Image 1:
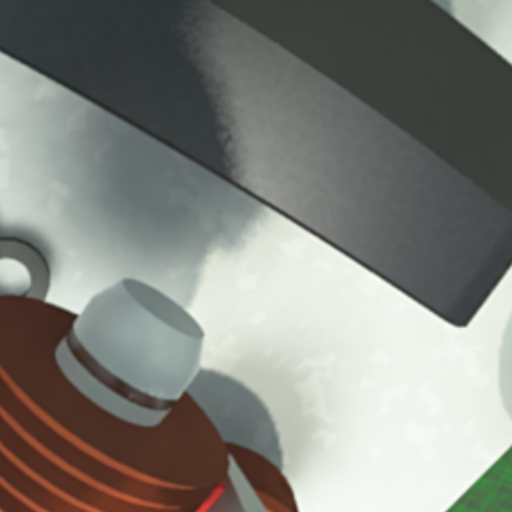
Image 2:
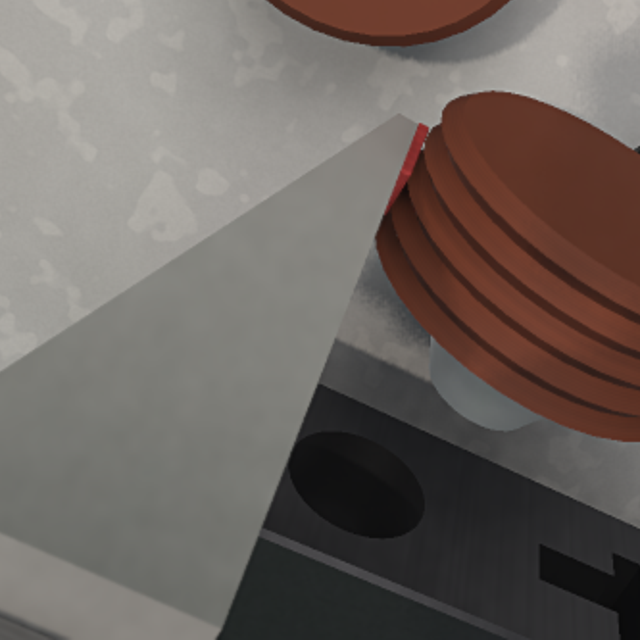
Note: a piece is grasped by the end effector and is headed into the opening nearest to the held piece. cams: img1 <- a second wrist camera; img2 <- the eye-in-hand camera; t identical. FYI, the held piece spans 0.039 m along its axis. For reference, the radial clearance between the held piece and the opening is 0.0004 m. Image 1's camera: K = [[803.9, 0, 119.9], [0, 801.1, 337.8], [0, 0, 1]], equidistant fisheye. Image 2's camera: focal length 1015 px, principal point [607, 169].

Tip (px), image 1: [164, 307]
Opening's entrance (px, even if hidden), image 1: [282, 199]
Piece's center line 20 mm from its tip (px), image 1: [103, 392]
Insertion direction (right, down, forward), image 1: [0.51, -0.78, -0.36]
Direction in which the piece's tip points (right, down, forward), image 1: [0.55, -0.78, -0.30]
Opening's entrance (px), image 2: [358, 482]
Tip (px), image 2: [479, 388]
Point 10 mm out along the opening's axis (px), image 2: [385, 436]
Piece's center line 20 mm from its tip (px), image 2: [547, 292]
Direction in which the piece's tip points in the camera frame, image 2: [-0.55, 0.78, 0.30]
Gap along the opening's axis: 27 mm
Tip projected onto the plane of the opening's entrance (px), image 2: [400, 516]
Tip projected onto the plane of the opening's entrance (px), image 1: [247, 181]

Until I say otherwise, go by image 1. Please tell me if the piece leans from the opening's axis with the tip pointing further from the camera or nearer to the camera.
Further

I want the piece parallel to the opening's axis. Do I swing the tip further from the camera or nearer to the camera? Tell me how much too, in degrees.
4° nearer

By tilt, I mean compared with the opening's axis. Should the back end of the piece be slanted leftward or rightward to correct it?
It should be slanted rightward.

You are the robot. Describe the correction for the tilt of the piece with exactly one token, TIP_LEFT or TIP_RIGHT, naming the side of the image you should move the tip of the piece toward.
TIP_LEFT

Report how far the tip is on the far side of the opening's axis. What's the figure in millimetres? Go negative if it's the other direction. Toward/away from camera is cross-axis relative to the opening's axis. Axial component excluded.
-6

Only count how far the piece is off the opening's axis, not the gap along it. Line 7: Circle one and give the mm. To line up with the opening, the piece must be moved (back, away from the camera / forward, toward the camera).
Back, away from the camera, 6 mm
